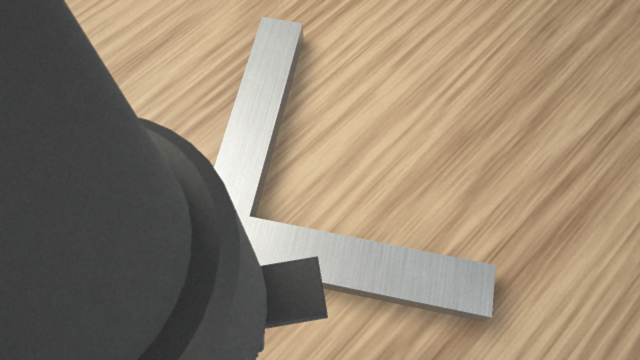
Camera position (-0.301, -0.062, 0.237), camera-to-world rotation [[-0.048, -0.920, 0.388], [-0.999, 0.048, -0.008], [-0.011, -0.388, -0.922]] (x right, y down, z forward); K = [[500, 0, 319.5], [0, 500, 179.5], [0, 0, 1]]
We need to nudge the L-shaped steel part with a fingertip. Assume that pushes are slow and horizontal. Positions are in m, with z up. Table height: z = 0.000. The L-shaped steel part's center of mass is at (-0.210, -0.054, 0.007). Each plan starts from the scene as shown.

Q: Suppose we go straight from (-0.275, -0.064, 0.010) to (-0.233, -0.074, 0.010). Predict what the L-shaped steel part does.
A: It slides, and turns counterclockwise by about 15° (seen from above).

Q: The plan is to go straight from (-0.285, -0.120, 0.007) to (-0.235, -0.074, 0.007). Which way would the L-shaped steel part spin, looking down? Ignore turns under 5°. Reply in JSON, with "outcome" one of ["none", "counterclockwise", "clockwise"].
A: {"outcome": "counterclockwise"}

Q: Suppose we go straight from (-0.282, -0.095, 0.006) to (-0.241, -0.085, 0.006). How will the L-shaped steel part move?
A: It slides, and turns counterclockwise by about 15° (seen from above).

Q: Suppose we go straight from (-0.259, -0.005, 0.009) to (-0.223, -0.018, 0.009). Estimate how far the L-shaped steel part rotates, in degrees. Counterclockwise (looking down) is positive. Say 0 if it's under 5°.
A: -15

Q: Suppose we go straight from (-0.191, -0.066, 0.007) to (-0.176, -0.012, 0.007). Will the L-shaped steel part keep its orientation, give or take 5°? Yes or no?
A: No

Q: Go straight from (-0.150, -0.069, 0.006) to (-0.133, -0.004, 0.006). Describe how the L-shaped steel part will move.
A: It slides, and turns counterclockwise by about 35° (seen from above).

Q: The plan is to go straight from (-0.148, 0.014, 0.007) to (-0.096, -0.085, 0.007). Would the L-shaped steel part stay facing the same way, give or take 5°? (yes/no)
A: no

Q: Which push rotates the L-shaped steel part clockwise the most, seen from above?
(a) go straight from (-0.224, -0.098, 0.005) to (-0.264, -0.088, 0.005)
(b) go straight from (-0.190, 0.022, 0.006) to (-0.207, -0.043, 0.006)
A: (a)

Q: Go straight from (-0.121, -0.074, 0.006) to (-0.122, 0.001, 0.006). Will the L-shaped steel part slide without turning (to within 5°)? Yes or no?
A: No

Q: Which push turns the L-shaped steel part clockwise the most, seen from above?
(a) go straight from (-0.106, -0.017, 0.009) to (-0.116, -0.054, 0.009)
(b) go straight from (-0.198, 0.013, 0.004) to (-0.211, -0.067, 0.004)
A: (a)
